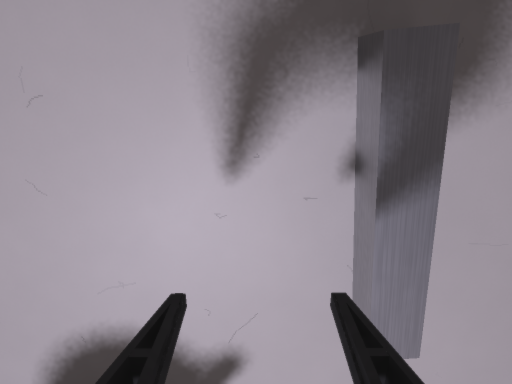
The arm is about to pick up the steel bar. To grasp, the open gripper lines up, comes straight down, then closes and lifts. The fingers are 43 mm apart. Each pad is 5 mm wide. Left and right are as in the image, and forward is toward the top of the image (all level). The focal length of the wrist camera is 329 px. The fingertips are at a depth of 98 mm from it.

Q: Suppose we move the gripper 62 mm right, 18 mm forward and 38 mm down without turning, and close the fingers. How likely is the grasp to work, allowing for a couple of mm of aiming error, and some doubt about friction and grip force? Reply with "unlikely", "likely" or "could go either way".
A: could go either way
